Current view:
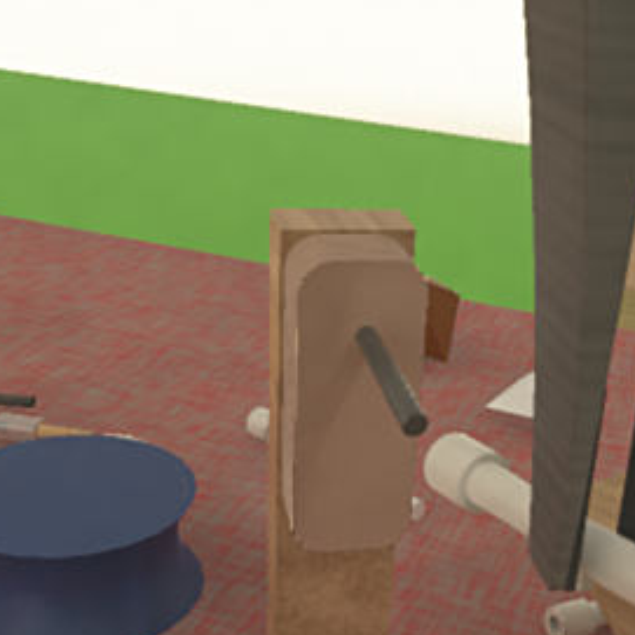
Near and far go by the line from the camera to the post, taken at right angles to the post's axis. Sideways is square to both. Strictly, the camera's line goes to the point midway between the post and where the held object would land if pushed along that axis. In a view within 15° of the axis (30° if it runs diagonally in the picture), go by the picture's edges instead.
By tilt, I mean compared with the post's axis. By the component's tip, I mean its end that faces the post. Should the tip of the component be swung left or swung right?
It should be swung right.
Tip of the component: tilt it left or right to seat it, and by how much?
Right by 18.2°
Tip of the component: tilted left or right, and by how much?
Left by 18.2°
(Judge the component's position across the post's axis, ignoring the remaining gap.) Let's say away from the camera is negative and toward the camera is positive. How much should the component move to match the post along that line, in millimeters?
+1.6 mm
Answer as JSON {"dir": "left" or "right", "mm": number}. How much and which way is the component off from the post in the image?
{"dir": "right", "mm": 2.2}
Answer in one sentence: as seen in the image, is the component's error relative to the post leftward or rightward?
Its error is rightward.
